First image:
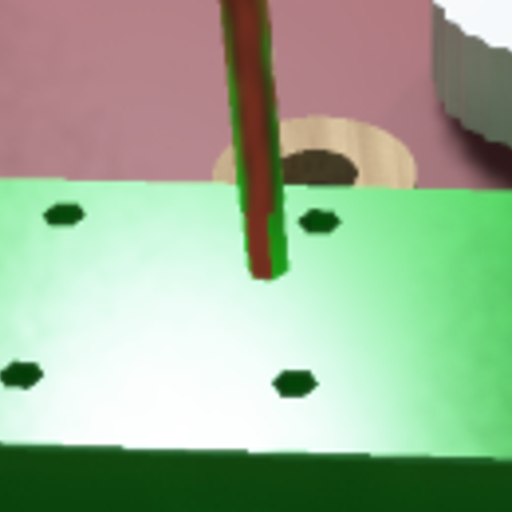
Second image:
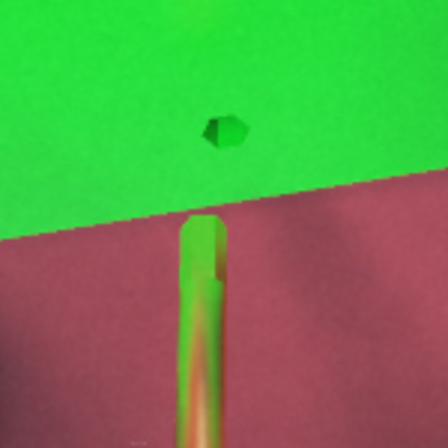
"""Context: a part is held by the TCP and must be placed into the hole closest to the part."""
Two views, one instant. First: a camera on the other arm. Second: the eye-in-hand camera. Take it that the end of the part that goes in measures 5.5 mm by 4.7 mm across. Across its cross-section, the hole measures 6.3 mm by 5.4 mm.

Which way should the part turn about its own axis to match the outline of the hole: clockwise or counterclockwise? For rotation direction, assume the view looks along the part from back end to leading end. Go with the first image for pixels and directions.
Counterclockwise
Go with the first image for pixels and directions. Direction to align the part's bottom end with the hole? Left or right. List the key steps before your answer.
Leading end at (268, 270), hole at (294, 383)
Gap along the axis ≈ 16.5 mm
Pushed straight in, it lands at (275, 376)
Its miss has a component of 19.3 px left
Scale that way ≈ 7.98 px/mm
Offset = 19.3 / 7.98 = 2.4 mm
So: Right
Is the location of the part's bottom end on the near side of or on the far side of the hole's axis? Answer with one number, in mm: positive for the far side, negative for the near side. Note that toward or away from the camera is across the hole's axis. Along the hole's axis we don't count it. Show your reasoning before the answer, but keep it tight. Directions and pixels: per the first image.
The first image: leading end at (268, 270), hole at (294, 383)
The second image: leading end at (204, 225), hole at (225, 131)
Let g be the gap along the axis, d the offset away from the first image's camera, and s the offset to the right in the first image
s ≈ -2.4 mm
In the first image it looks 13.7 mm out along the axis: 0.77 g + 0.63 d = 13.7
In the second image it looks 10.9 mm out along the axis: 0.69 g - 0.69 d - 0.23 s = 10.9
Solving: g = 16.5 mm, d = 1.5 mm
So: 1.5
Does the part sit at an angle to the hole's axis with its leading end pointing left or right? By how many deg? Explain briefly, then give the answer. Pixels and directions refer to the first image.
Leading end at (268, 270)
30 mm back along its center line: (248, 55)
If it were straight, that would be at (253, 53)
The difference has a component of 4.9 px left
At about 8.92 px/mm, that's 4.9 / 8.92 = 0.5 mm
Its back end leans asin(0.5 / 30) = 1° that way, so its leading end points right
So: 1° right
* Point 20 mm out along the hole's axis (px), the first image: (287, 252)
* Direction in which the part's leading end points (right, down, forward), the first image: [0.04, 0.68, 0.73]
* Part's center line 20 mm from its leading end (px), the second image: (201, 361)
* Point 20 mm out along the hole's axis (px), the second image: (227, 250)
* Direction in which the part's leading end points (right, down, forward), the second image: [0.08, -0.84, 0.54]
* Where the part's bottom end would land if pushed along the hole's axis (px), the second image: (203, 129)
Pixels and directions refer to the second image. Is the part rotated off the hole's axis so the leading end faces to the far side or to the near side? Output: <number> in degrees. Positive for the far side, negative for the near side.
-1
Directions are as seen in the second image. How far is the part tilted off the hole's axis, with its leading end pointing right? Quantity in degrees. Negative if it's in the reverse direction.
1
